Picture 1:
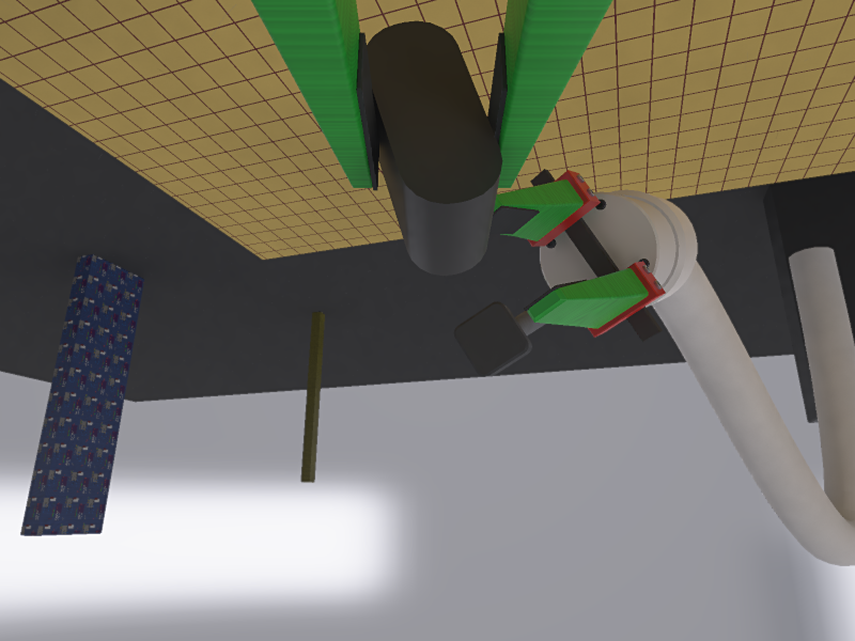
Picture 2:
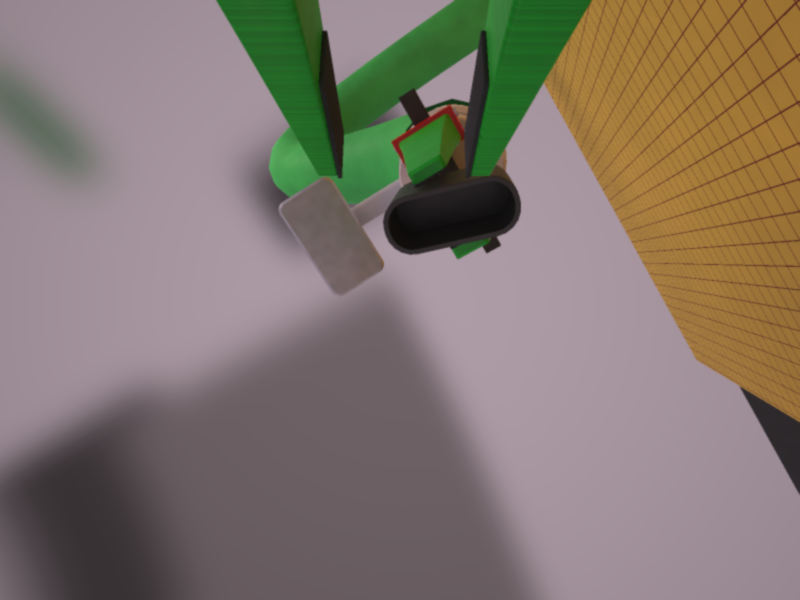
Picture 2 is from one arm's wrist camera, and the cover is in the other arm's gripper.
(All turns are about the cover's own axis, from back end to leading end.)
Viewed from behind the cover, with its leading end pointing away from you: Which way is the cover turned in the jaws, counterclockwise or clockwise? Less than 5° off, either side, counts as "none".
counterclockwise
